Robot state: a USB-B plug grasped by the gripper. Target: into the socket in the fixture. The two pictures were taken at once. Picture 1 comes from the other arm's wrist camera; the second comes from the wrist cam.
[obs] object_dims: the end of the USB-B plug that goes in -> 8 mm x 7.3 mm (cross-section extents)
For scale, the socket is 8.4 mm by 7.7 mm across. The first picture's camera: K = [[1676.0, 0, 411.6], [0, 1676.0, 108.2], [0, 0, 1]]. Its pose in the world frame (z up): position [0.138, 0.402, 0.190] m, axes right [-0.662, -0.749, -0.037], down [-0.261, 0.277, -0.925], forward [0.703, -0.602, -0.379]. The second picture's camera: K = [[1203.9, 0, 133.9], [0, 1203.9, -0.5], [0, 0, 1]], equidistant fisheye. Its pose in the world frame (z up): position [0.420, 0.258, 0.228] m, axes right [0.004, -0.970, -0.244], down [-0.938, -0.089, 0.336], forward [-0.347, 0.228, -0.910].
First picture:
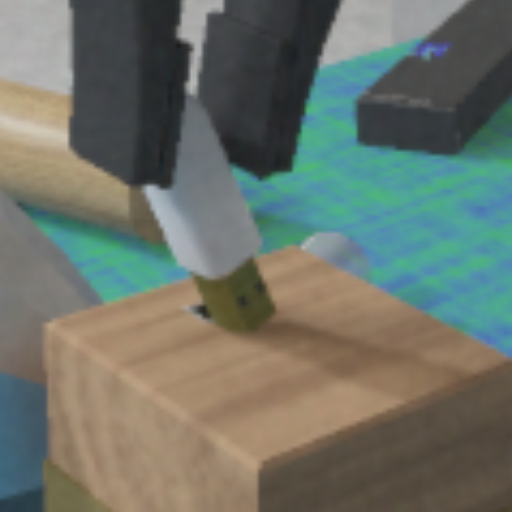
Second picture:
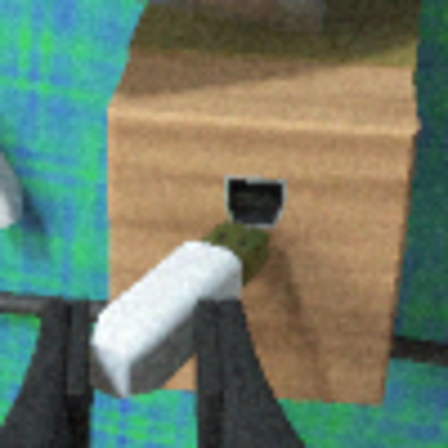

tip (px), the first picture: (249, 317)
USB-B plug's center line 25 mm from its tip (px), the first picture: (189, 181)
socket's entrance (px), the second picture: (254, 202)
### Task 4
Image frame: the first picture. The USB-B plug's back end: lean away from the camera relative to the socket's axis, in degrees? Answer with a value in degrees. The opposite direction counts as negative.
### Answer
-10
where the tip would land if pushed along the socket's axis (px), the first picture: (249, 327)
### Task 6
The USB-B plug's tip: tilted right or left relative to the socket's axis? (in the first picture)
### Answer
right
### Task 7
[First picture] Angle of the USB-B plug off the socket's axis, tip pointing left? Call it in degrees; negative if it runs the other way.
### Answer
-20
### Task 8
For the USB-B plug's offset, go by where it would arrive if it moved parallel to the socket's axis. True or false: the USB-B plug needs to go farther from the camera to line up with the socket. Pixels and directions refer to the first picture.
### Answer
True
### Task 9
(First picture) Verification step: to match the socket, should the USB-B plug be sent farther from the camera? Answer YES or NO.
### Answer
YES
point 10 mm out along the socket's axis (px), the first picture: (225, 249)
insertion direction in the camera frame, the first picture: [-0.03, 0.95, 0.32]
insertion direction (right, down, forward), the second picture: [0.16, -0.34, 0.93]
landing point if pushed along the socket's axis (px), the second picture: (247, 240)
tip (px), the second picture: (246, 246)
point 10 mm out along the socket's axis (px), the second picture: (249, 235)
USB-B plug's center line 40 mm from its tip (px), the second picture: (112, 367)
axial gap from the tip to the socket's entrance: 2 mm
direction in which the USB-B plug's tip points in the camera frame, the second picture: [0.51, -0.23, 0.83]
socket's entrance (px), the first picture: (226, 310)
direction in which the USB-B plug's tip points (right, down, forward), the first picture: [0.29, 0.82, 0.49]
